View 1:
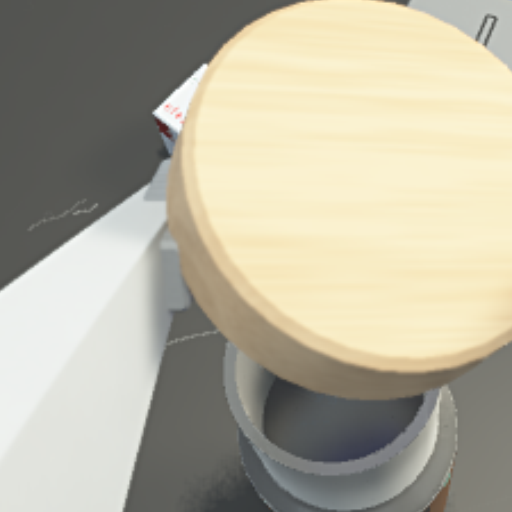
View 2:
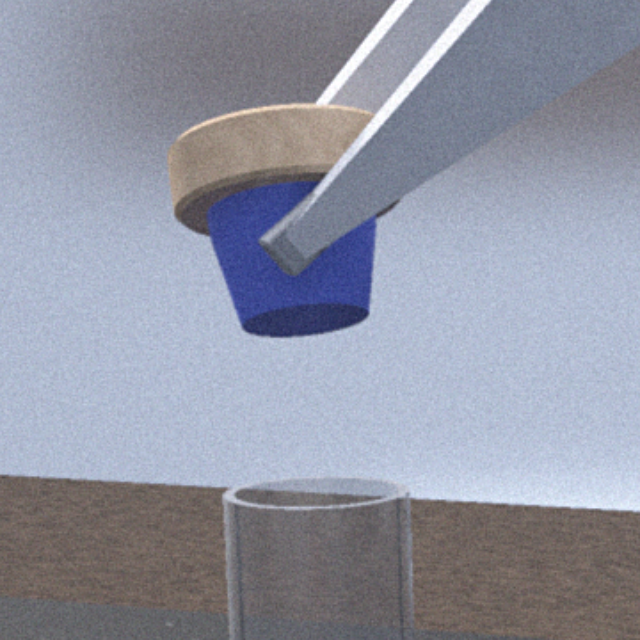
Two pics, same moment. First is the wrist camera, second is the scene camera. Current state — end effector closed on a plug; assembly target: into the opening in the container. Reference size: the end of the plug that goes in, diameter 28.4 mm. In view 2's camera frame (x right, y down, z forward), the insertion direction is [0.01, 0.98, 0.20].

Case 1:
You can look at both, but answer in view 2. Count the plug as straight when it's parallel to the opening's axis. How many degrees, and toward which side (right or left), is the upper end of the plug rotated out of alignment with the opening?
5° to the left
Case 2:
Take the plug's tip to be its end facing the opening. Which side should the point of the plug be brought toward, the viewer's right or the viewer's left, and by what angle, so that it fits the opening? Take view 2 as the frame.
The viewer's left, 5°
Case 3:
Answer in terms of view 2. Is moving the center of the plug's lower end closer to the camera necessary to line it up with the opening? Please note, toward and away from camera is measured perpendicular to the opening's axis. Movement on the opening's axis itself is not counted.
no
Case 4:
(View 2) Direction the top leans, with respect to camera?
Away from the camera.
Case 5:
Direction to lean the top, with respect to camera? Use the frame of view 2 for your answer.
Toward the camera.
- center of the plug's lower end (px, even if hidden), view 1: (303, 284)
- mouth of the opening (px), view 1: (332, 366)
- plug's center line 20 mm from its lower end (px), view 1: (353, 216)
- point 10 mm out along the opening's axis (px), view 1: (327, 345)
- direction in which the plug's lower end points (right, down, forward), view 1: [-0.35, 0.43, 0.83]
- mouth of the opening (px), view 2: (317, 491)
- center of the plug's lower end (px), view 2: (305, 320)
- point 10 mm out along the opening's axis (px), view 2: (314, 435)
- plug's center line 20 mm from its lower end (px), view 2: (291, 208)
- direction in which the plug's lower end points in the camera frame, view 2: [0.15, 0.98, -0.13]
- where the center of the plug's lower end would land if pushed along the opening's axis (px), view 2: (312, 493)
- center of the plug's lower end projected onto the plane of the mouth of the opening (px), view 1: (322, 359)
